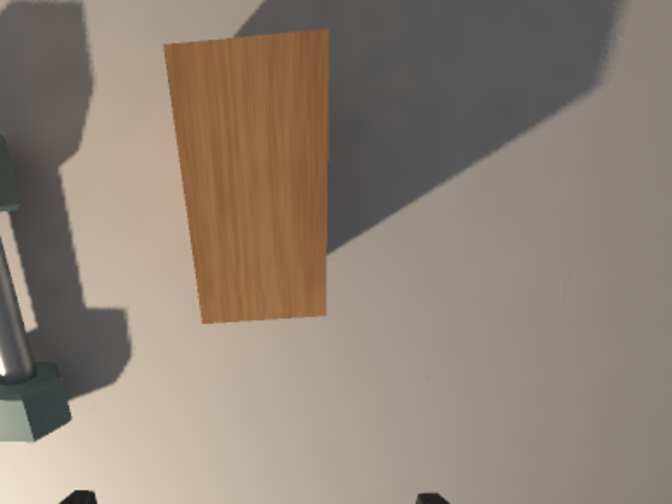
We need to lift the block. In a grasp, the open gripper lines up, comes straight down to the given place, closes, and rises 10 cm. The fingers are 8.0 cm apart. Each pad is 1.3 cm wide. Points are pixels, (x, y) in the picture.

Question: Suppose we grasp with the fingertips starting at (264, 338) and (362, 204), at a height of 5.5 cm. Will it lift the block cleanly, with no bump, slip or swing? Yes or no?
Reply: No
